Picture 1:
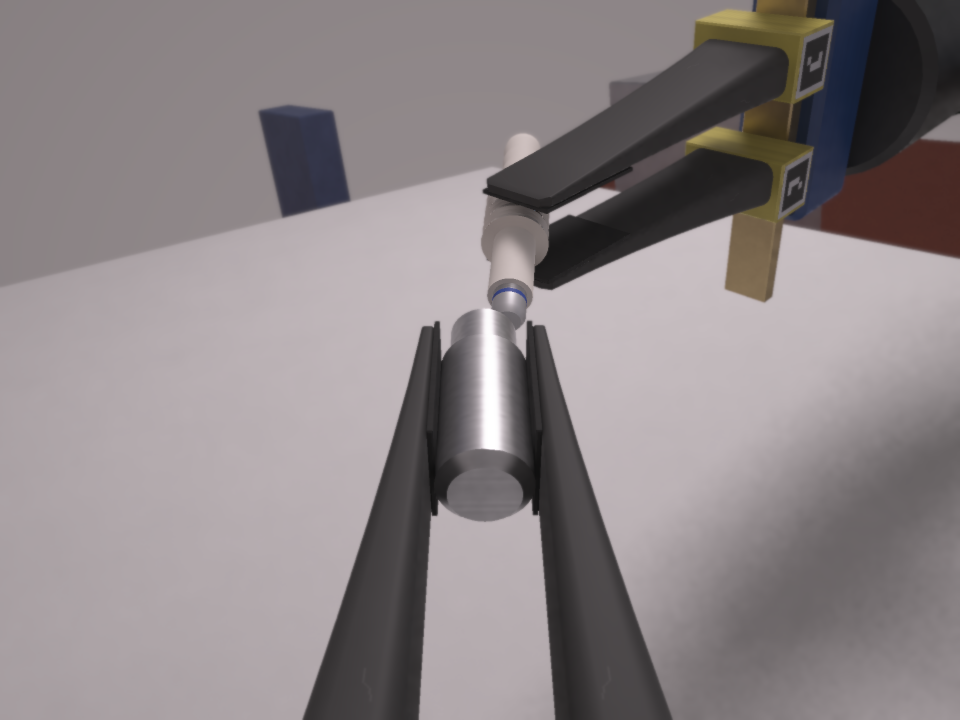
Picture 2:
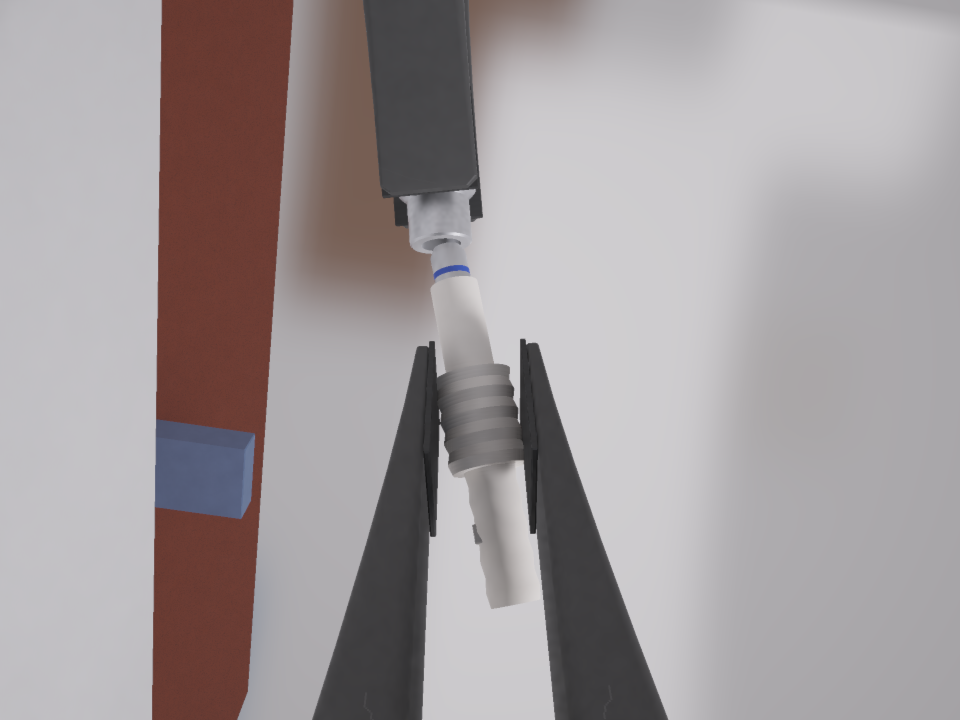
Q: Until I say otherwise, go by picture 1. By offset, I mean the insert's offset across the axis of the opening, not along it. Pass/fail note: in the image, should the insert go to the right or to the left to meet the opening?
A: To the left

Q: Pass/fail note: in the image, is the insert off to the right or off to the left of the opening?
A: Off to the right

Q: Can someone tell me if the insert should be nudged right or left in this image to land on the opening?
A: It should be nudged left.

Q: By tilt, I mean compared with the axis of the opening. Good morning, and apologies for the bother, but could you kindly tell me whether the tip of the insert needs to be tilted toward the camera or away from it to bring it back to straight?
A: Toward

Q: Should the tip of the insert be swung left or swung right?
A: It should be swung right.

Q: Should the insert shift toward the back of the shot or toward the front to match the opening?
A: Toward the back

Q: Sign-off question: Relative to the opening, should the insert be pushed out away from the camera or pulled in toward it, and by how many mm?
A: Out away from the camera, 1 mm
